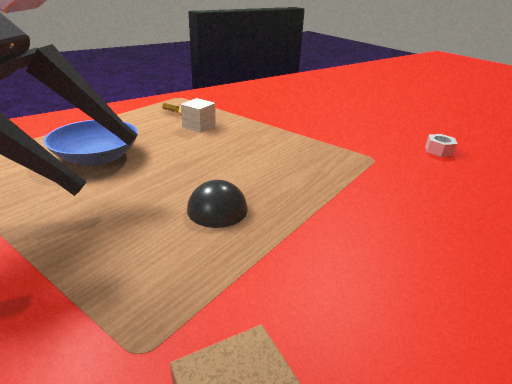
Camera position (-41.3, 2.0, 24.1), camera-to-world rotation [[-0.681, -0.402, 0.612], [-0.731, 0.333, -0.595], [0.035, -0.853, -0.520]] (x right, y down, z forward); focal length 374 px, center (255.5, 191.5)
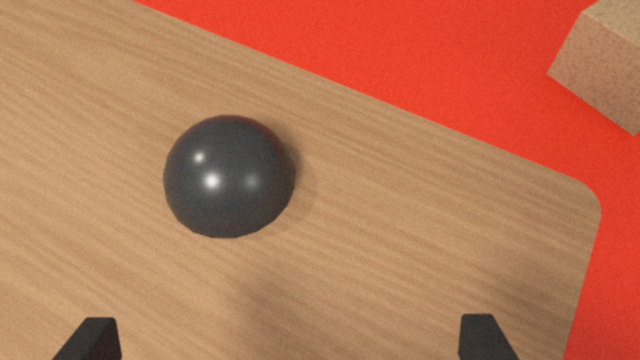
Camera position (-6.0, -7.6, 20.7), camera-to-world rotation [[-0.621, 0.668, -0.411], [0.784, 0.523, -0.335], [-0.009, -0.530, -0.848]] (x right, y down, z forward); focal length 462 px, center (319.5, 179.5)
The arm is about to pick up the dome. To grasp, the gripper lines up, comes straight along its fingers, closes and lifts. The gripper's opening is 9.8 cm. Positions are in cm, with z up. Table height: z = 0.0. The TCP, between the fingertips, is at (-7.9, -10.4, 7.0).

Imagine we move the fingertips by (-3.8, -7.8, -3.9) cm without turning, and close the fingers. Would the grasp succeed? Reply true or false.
false
